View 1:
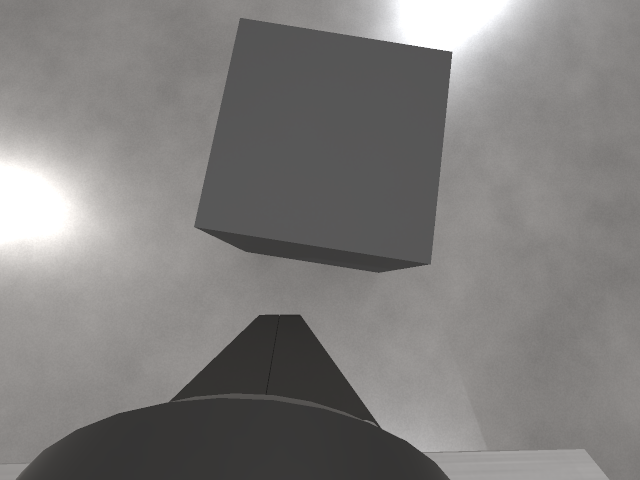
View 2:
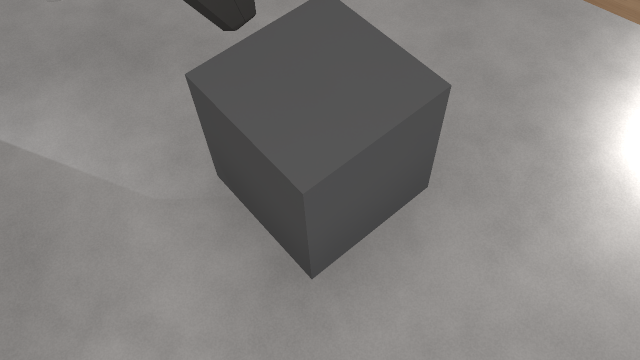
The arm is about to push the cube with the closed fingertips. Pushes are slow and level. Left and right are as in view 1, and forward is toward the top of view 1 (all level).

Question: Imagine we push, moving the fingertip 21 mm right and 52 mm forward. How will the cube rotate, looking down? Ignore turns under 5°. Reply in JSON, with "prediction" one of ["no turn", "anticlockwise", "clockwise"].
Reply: {"prediction": "anticlockwise"}

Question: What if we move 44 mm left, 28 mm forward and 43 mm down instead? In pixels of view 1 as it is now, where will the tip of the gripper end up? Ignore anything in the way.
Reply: [195, 249]
